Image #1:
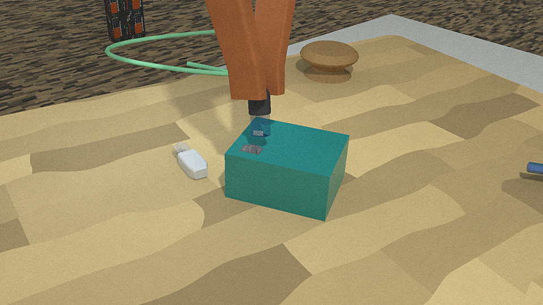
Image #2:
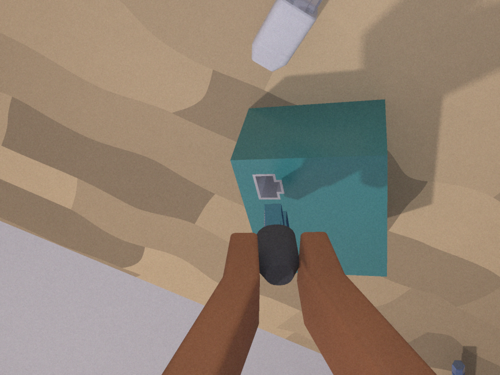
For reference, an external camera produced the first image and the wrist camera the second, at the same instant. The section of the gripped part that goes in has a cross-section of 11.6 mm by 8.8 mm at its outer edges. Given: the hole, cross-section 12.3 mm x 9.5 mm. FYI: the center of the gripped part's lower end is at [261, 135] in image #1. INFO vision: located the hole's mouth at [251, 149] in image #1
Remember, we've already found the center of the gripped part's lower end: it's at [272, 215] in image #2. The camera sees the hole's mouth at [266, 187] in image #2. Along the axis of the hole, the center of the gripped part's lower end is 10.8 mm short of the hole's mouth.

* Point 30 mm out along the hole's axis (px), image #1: [252, 110]
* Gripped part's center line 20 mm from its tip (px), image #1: [259, 106]
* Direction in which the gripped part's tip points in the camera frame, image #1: [0.05, 0.97, 0.24]
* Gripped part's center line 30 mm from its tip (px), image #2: [278, 266]
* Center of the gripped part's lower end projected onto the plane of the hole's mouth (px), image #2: [276, 196]
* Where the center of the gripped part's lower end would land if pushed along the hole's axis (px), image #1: [260, 148]
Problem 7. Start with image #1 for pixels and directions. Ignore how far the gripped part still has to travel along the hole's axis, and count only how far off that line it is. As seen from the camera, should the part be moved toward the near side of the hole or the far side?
near
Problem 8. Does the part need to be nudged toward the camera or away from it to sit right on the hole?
Toward it
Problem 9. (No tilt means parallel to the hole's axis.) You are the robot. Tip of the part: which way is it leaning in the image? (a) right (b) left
a
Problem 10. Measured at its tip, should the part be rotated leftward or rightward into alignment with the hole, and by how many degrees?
Leftward, 4.4°
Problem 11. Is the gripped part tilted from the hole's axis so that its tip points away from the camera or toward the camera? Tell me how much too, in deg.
Toward, 17.8 degrees
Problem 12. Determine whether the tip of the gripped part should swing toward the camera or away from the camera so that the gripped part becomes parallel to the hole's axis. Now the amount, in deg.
Away, 17.8 degrees
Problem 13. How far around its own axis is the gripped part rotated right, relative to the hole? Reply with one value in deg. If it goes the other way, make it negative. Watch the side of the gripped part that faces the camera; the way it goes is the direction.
-11.2
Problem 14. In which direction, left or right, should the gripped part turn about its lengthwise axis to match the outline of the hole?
Right
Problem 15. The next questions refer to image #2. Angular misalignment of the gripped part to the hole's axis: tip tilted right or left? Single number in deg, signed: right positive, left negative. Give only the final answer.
-10.7
